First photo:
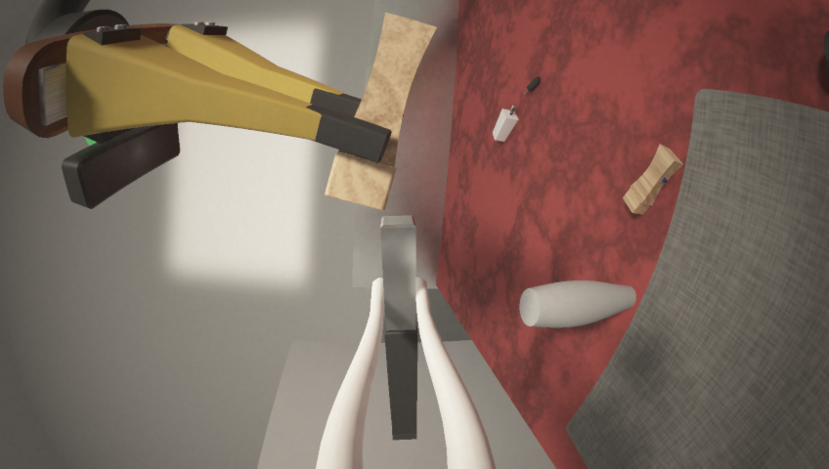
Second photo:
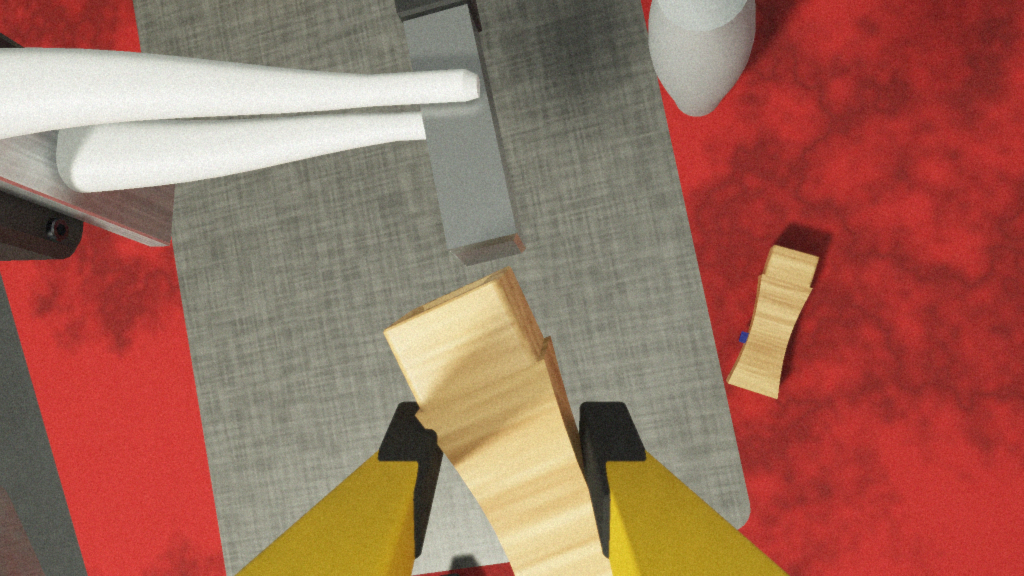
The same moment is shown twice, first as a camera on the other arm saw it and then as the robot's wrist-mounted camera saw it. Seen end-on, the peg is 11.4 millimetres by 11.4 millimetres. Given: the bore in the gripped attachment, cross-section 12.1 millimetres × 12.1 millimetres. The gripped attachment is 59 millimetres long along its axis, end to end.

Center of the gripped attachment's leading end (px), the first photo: [355, 201]
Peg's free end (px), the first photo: [397, 219]
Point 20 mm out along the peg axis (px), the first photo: [396, 160]
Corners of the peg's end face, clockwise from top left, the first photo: [383, 216], [411, 215], [413, 224], [383, 224]
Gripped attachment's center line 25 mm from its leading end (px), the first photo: [377, 124]
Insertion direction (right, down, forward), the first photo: [0.01, 0.94, 0.34]
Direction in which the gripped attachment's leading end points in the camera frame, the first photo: [-0.27, 0.95, 0.13]
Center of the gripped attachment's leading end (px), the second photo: [449, 296]
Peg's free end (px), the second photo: [489, 253]
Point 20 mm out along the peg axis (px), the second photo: [513, 371]
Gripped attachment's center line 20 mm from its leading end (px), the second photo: [507, 416]
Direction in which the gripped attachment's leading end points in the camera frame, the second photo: [-0.42, -0.90, -0.08]
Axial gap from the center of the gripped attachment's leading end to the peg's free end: 8.2 mm
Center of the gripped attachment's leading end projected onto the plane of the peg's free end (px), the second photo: [439, 243]
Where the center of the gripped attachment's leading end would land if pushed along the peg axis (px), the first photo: [357, 226]

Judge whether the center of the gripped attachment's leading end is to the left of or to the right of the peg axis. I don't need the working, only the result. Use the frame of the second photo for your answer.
Left

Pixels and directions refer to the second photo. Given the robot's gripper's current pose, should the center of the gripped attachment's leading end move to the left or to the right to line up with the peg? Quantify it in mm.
7.4 mm right

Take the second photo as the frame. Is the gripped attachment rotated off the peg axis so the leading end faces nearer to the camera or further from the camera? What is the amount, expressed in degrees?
15° nearer

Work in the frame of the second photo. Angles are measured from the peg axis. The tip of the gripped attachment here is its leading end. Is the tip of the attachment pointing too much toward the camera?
Yes

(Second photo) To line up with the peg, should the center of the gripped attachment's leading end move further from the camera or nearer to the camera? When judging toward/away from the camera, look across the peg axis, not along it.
Further

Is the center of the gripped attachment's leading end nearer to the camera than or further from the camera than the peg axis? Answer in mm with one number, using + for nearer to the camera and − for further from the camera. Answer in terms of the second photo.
12.1

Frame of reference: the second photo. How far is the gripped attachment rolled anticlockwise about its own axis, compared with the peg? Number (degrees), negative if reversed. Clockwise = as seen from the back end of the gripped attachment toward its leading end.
3

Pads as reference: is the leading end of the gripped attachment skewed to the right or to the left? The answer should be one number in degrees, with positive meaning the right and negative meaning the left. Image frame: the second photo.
-25

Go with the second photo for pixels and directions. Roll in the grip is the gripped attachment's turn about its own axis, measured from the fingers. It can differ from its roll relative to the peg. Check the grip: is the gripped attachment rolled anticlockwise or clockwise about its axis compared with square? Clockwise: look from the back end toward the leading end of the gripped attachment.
Anticlockwise

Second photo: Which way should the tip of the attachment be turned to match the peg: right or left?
Right

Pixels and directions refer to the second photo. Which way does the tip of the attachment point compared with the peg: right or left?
Left

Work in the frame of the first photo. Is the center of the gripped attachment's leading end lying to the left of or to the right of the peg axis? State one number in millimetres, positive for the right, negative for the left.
-13.4
